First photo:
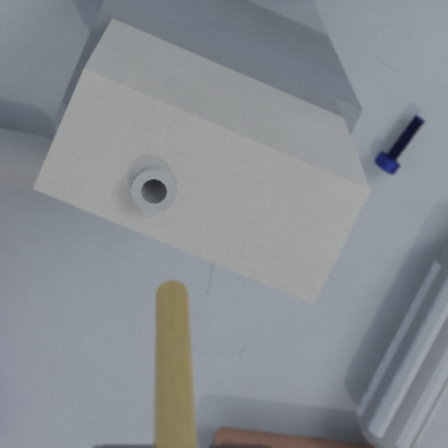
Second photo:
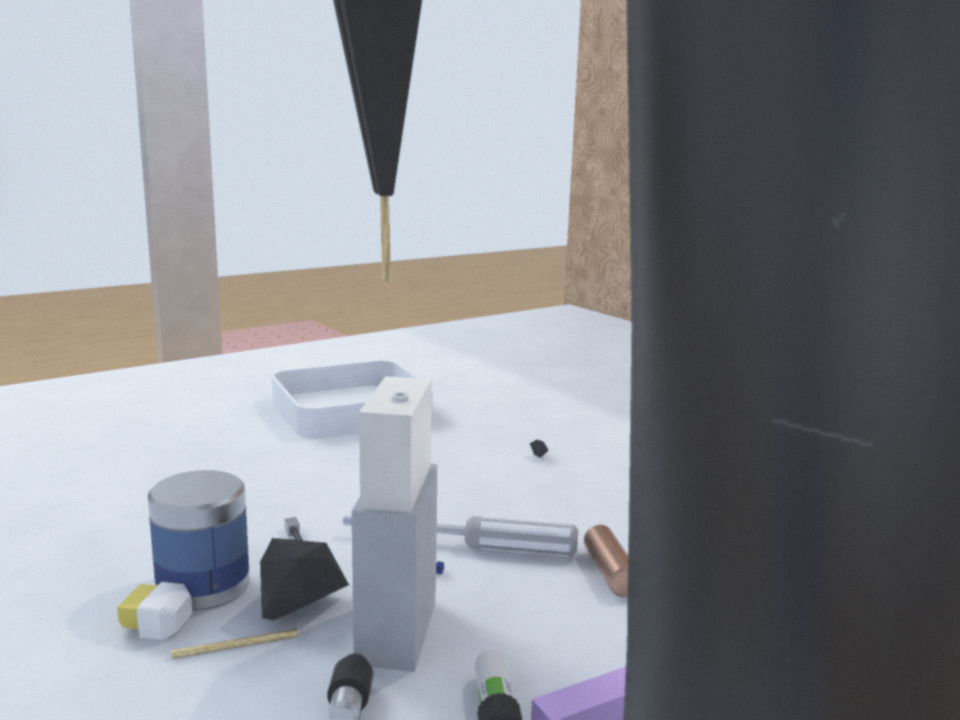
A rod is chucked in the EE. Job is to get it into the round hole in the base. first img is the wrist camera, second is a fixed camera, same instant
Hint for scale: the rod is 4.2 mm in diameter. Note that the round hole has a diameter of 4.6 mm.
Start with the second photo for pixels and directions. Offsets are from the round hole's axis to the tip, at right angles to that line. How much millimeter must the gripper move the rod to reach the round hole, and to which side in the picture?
6.3 mm to the right
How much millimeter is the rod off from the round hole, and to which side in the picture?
6.3 mm to the left
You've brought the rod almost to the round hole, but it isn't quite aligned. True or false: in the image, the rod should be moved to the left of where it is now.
False
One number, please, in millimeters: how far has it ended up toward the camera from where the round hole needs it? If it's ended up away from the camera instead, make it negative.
-4.8 mm
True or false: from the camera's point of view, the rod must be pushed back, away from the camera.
False
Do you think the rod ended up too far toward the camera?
No
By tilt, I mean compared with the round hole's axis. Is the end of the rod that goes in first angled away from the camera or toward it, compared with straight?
toward
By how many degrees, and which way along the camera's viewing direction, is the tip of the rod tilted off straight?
3° toward the camera
